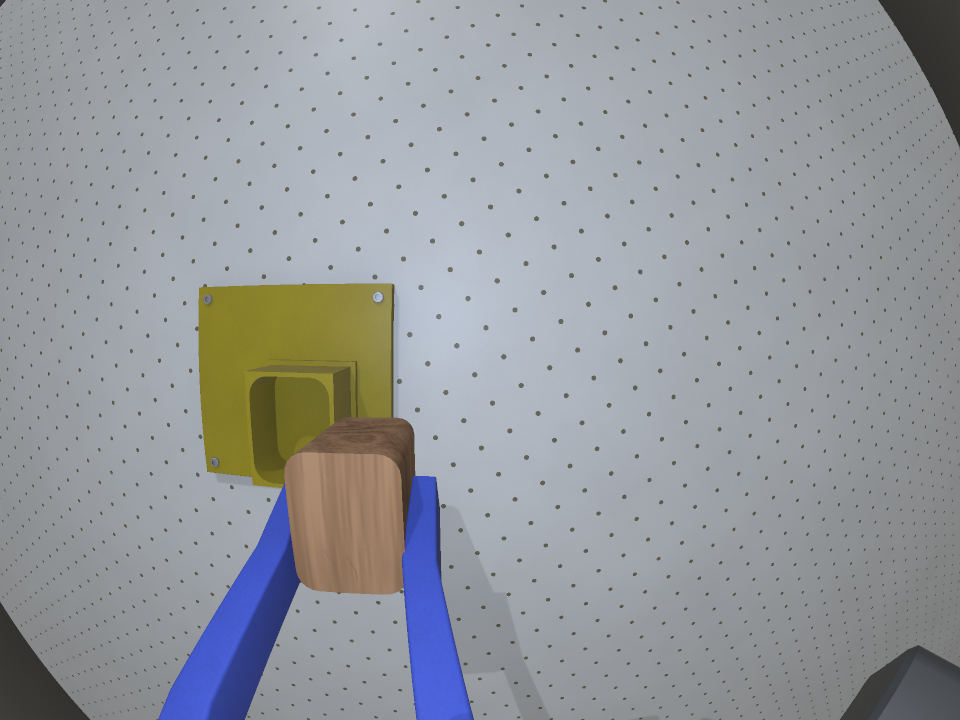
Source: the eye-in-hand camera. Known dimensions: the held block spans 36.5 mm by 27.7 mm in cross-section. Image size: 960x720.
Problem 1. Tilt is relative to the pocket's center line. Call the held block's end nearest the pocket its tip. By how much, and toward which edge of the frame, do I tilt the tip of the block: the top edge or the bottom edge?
2° toward the top edge

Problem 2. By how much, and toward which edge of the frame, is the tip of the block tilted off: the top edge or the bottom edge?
2° toward the bottom edge

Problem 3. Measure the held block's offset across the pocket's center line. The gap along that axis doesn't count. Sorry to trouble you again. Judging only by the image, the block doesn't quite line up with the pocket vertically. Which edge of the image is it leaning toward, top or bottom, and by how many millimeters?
Bottom, 10.5 mm

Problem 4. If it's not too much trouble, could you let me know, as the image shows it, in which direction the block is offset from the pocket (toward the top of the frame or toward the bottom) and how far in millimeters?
Toward the bottom of the frame, 10.5 mm

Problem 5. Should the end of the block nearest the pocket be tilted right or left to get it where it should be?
right

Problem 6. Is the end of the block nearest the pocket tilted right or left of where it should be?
left

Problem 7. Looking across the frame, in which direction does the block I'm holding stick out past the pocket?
To the right.
